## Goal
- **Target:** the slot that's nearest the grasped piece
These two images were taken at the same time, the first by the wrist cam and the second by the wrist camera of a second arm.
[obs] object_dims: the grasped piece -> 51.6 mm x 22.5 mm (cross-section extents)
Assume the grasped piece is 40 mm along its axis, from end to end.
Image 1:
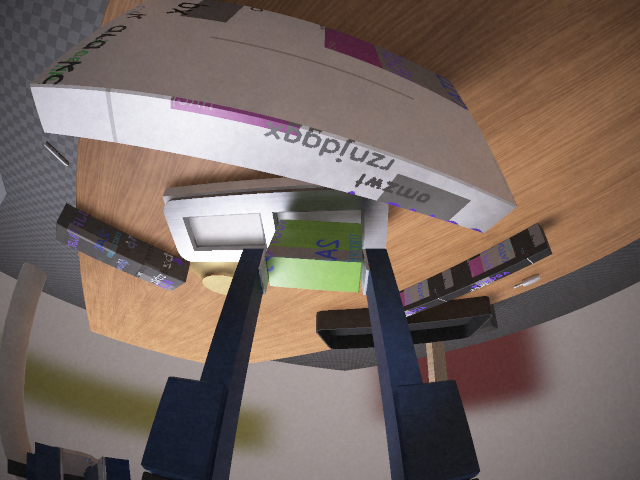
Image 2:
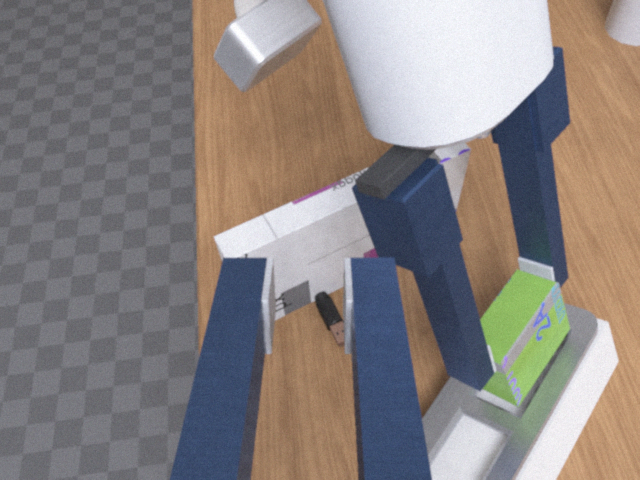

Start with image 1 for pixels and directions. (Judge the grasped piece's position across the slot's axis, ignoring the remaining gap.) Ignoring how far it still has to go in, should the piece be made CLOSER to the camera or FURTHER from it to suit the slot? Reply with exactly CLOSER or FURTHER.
CLOSER

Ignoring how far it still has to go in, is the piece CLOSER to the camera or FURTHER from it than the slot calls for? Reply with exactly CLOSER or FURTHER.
FURTHER

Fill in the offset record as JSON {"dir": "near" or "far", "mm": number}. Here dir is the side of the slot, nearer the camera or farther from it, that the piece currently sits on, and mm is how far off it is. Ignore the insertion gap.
{"dir": "far", "mm": 2}

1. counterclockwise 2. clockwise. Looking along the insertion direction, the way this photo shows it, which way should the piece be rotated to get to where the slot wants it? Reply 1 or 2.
1

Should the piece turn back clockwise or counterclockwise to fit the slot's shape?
counterclockwise

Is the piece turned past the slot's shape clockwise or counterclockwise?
clockwise

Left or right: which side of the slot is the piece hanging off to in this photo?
right

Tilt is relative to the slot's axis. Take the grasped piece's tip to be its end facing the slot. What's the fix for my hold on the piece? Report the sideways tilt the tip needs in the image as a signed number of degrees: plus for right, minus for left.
-3°

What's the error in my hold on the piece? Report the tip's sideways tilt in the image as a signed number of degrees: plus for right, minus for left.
3°

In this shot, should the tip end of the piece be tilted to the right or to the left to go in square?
It should be tilted to the left.
